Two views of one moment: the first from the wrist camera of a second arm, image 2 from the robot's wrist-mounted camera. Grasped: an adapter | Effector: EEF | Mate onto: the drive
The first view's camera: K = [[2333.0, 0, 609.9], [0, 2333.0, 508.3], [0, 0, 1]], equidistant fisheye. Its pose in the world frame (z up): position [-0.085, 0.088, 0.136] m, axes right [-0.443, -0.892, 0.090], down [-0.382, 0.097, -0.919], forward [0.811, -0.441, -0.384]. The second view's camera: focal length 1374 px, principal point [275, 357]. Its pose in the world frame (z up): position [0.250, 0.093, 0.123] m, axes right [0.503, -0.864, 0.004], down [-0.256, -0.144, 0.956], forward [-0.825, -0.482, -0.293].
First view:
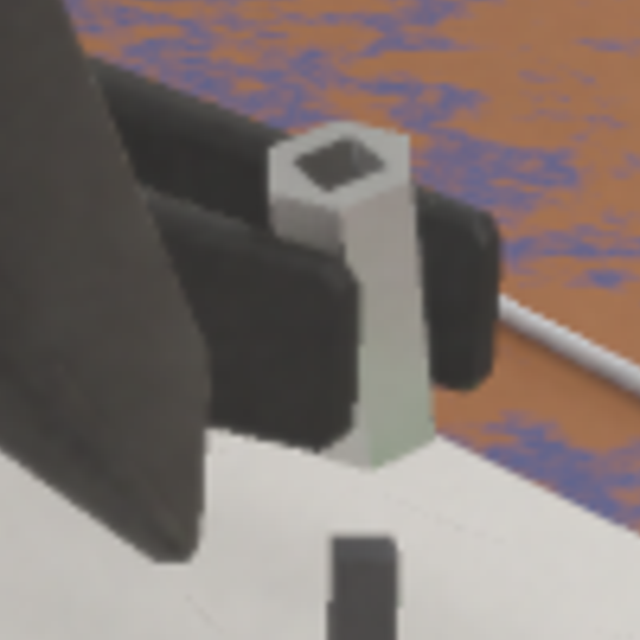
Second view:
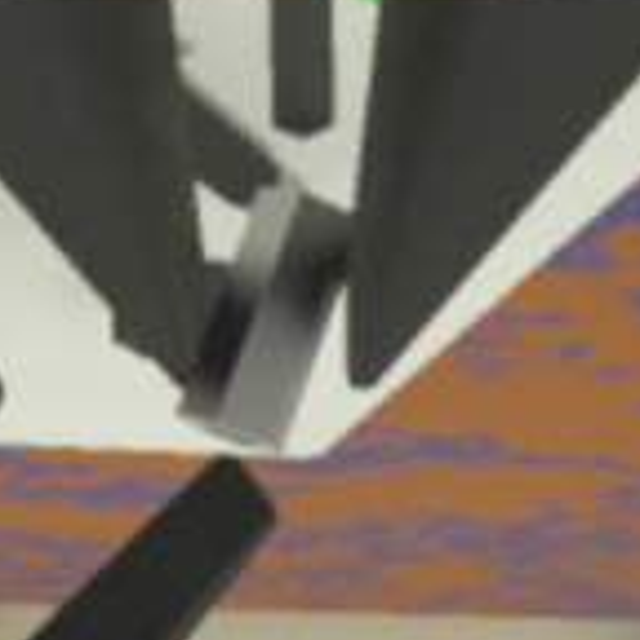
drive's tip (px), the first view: [365, 546]
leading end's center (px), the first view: [369, 425]
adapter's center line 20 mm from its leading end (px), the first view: [350, 261]
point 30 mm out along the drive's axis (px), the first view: [382, 258]
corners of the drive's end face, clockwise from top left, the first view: [330, 534], [392, 533], [402, 559], [338, 560]
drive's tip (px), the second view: [303, 125]
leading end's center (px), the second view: [312, 209]
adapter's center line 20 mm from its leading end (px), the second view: [258, 353]
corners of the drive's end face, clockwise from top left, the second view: [268, 126], [302, 109], [337, 125], [303, 140]
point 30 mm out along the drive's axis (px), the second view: [305, 343]
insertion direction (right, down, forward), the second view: [0.00, -0.96, 0.29]
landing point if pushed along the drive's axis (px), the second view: [310, 121]
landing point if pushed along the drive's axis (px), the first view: [363, 540]

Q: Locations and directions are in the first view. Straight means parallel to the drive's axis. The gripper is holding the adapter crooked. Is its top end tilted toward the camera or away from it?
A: toward

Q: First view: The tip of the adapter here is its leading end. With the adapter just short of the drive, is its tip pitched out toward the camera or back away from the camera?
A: Back away from the camera

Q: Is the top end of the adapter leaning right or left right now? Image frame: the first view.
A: Left

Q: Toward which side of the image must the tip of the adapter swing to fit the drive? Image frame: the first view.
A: Left

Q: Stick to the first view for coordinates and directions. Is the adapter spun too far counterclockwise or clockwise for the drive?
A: Counterclockwise

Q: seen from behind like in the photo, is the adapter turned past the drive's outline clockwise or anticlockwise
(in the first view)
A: anticlockwise

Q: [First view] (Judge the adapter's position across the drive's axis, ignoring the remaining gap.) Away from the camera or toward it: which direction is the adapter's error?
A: Away from the camera.

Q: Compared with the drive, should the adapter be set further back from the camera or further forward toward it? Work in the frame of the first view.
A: Further forward
